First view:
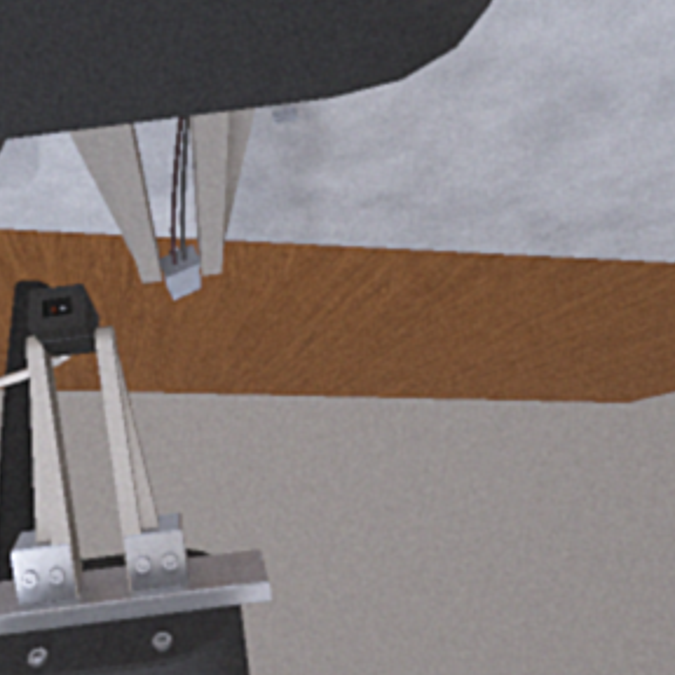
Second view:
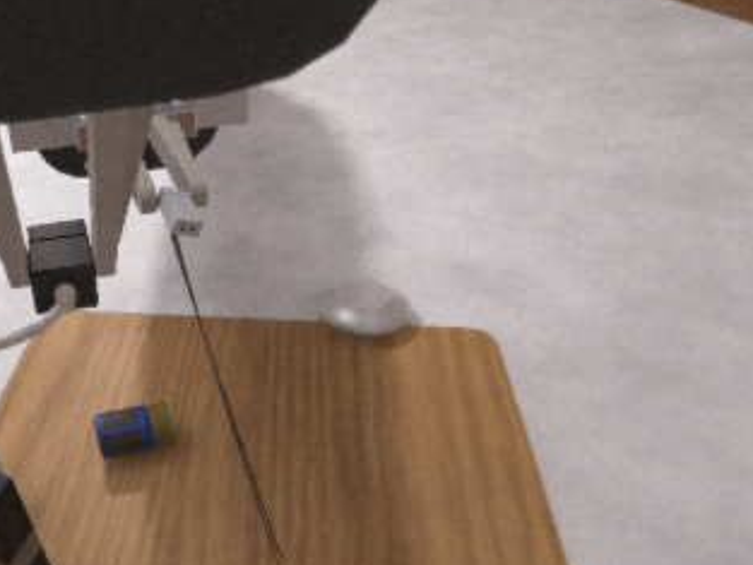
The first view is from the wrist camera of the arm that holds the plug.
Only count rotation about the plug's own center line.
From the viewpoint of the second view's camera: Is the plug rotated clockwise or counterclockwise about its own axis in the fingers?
clockwise
